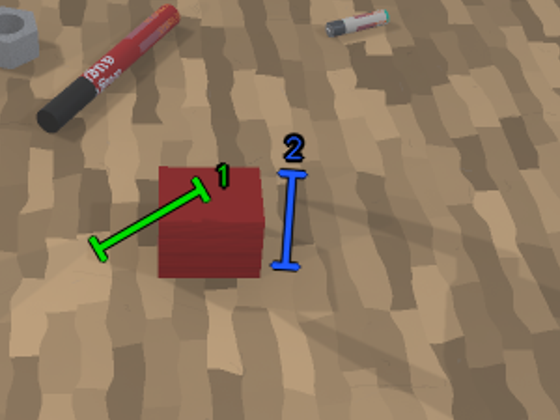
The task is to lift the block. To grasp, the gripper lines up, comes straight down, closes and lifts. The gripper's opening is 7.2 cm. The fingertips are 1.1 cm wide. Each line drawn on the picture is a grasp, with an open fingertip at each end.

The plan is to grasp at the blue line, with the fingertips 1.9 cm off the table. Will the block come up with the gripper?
No
